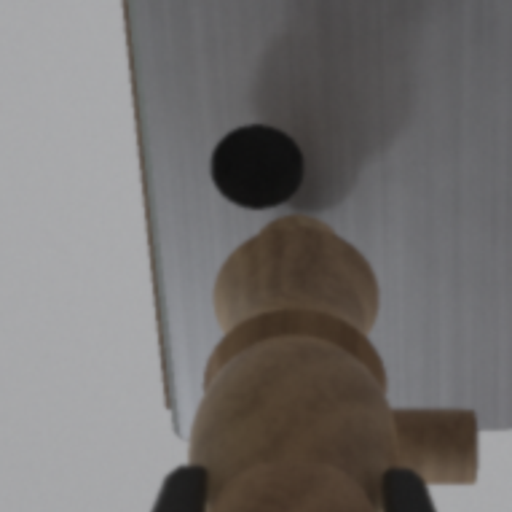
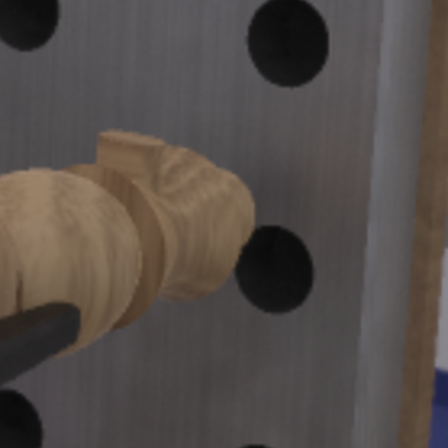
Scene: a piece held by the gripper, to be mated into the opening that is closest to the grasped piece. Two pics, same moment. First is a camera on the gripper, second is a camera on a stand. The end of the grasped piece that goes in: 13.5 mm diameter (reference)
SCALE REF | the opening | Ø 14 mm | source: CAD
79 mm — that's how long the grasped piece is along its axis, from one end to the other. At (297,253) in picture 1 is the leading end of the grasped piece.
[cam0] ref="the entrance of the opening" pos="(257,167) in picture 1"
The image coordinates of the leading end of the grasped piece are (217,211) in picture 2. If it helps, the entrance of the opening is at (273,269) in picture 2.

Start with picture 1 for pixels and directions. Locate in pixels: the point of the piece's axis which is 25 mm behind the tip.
(295,350)
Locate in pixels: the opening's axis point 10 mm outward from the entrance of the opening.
(254,199)
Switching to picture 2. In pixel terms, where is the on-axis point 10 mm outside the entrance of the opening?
(241,281)
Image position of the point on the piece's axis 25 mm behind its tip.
(126,238)
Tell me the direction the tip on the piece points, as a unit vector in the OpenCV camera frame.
[0.42, -0.15, 0.90]
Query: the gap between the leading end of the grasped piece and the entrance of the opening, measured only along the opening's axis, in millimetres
8.8
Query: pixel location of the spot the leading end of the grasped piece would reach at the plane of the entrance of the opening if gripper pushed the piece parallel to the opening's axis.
(246,202)
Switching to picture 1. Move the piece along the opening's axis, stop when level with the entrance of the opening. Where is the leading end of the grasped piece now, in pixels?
(297,224)
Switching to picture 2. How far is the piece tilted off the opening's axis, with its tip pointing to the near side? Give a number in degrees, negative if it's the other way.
0
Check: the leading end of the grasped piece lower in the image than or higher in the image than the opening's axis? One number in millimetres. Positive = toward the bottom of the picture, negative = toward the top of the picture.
-11.1
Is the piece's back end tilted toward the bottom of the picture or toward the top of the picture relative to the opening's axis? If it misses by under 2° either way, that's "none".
none
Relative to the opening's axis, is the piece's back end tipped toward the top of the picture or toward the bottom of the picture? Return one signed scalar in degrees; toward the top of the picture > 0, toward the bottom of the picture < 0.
0
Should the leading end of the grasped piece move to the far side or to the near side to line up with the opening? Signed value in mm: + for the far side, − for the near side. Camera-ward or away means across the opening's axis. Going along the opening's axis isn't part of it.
-0.8
